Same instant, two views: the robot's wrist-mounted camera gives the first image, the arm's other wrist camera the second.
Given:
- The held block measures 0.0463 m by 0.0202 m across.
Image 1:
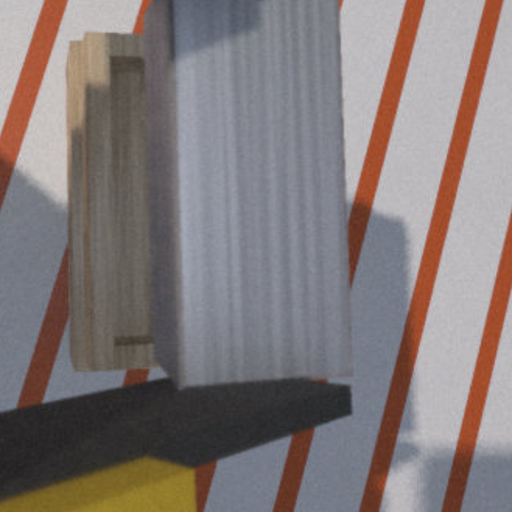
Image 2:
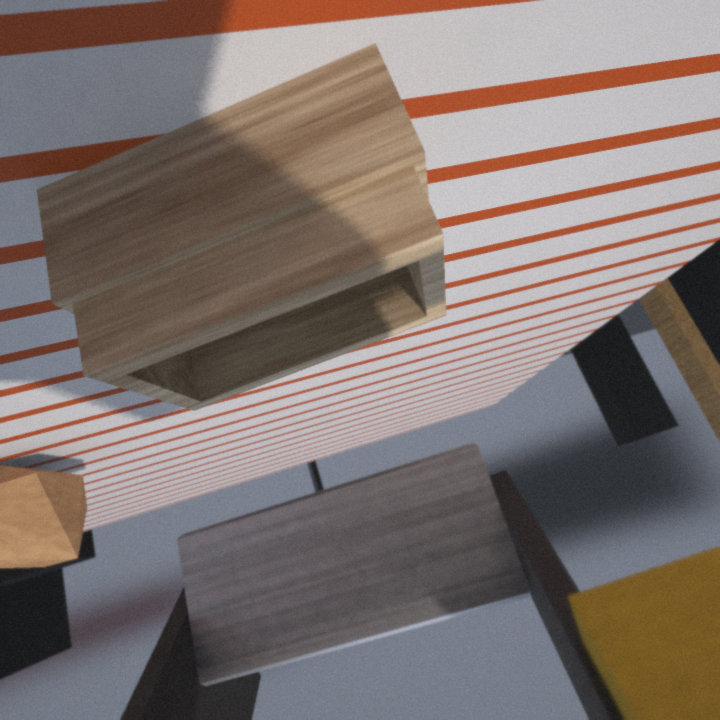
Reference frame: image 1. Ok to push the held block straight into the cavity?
Not yet. Tilt the held block's back end 2° up in the image, pivoting on its leading end. Then push it straight in.
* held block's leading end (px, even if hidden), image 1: (219, 185)
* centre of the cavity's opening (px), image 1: (180, 198)
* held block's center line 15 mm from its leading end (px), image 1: (249, 179)
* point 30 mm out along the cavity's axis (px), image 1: (221, 183)
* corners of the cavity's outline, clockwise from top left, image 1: (109, 55), (241, 59), (249, 338), (114, 346)
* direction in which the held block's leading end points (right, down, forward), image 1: [-0.21, 0.03, 0.98]
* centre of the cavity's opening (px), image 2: (293, 342)
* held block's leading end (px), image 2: (338, 490)
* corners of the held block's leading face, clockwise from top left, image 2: (181, 534), (472, 442), (469, 453), (238, 525)
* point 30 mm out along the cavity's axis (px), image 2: (342, 506)
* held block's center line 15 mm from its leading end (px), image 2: (363, 586)
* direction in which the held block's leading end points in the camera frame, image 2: [-0.28, -0.91, 0.30]
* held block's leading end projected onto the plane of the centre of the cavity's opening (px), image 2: (293, 342)
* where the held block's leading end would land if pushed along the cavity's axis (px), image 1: (182, 198)
